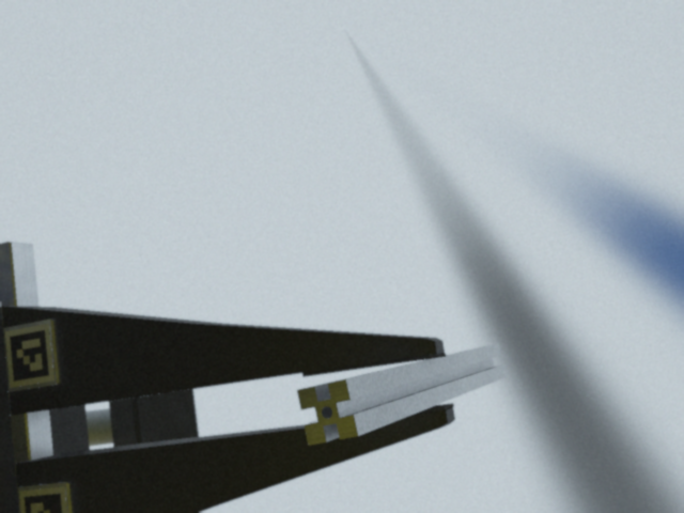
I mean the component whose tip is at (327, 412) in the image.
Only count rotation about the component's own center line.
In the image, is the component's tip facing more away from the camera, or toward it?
toward
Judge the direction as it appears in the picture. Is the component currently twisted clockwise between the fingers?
no
